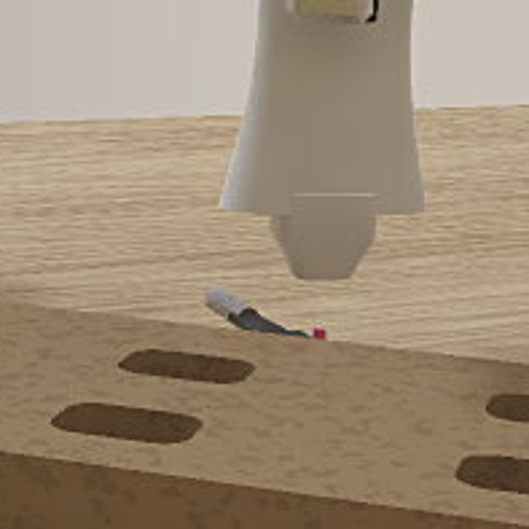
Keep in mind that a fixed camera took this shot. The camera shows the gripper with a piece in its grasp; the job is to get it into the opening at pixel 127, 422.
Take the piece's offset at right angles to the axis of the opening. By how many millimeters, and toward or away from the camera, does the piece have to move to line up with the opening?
78.9 mm toward the camera.
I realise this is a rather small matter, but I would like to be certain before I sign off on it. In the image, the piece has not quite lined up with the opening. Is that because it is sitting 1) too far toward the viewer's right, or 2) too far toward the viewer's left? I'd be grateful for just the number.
1
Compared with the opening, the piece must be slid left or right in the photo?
Left
